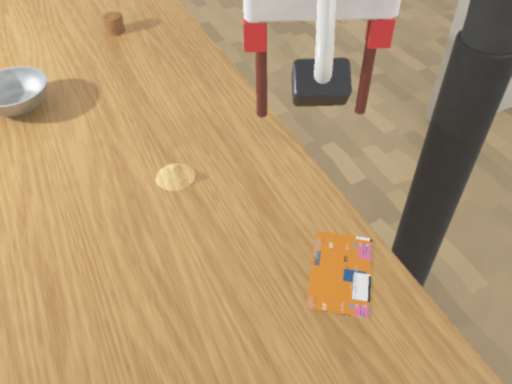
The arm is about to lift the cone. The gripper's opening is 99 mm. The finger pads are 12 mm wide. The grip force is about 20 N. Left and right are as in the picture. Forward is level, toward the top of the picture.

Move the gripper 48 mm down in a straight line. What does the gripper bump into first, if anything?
The table
